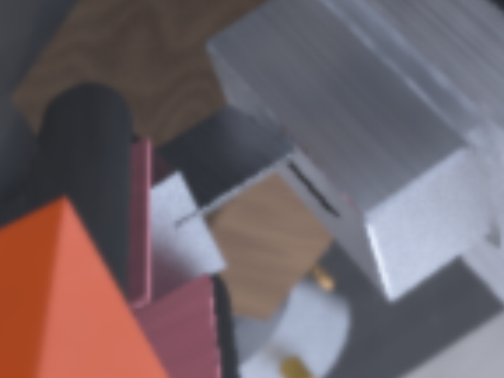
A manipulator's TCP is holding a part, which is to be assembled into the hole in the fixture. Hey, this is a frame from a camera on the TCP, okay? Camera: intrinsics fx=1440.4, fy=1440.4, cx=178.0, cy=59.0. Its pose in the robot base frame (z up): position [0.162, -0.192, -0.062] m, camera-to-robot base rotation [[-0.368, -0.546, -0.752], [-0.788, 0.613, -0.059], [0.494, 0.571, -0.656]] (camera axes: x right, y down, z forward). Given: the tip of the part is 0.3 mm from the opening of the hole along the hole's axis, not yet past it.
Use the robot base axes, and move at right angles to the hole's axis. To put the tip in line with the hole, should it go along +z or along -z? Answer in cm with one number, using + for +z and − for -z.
0.4
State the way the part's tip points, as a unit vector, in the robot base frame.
[-0.18, -0.98, 0.00]
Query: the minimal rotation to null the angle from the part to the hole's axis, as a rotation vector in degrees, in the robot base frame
[0, 0, 3]
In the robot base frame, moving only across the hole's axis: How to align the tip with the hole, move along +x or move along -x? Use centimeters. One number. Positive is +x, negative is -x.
-0.2
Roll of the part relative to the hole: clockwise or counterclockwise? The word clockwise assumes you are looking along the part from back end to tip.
Counterclockwise
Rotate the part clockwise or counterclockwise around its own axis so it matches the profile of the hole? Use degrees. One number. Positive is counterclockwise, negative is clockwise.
-25
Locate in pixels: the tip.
(266, 134)
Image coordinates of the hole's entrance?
(294, 168)
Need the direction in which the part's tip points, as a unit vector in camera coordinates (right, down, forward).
[0.84, -0.50, 0.19]
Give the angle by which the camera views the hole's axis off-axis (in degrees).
80 degrees
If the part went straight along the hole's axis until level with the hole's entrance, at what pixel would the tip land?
(269, 133)
